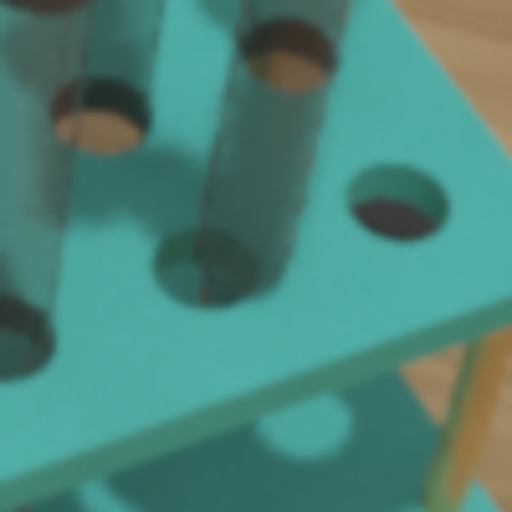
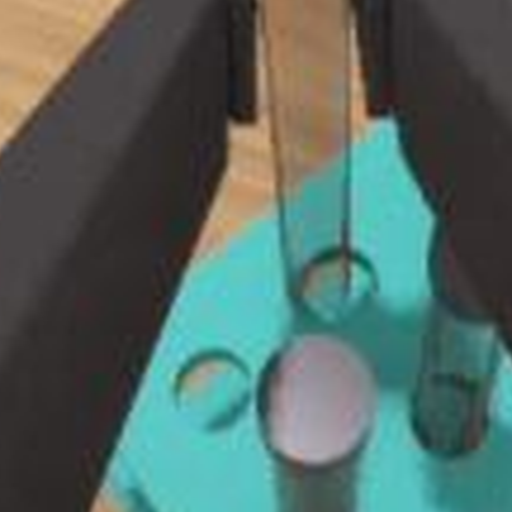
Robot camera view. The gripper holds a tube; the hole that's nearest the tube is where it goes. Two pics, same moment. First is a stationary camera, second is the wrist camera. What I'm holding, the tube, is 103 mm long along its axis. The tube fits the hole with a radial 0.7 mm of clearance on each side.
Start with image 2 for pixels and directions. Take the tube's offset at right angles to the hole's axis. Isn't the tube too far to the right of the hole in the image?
No
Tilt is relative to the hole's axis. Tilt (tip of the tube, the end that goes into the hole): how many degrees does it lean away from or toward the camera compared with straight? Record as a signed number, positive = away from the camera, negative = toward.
-2°
